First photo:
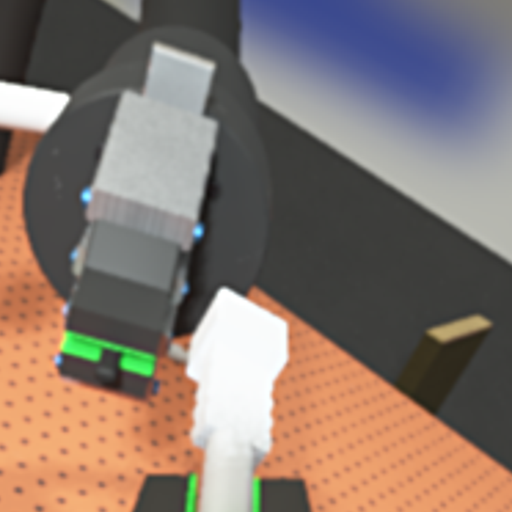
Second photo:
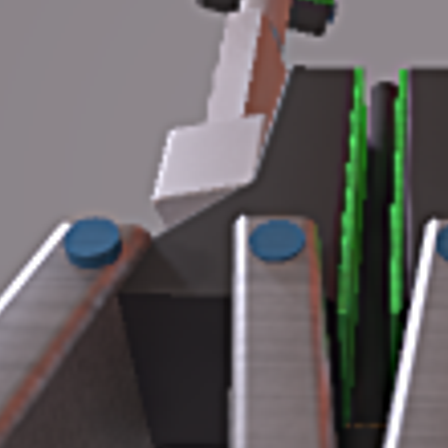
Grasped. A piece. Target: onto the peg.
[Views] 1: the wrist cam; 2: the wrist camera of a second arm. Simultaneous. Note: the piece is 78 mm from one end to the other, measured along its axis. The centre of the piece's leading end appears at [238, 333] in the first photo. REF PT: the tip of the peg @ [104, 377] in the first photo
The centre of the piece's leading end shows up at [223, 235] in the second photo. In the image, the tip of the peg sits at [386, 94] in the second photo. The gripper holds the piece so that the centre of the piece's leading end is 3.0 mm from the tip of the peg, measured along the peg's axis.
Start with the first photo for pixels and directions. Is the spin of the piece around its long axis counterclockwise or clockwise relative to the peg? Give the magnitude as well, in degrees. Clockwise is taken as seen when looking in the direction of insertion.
Clockwise, 13°
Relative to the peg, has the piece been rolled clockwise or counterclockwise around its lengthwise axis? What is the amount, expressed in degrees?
Clockwise, 13°
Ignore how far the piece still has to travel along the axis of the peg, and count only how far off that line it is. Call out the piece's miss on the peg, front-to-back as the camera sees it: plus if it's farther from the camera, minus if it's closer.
-19 mm
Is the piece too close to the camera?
Yes.
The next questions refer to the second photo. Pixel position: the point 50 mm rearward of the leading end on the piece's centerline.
[264, 13]
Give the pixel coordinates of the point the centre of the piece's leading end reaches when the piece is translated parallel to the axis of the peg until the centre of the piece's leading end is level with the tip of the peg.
[220, 252]
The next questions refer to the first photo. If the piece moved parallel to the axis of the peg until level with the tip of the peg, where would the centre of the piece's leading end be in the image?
[239, 326]
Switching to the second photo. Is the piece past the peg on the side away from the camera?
Yes
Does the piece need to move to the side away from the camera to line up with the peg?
No
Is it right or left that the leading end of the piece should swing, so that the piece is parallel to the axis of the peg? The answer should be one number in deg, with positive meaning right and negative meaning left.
0
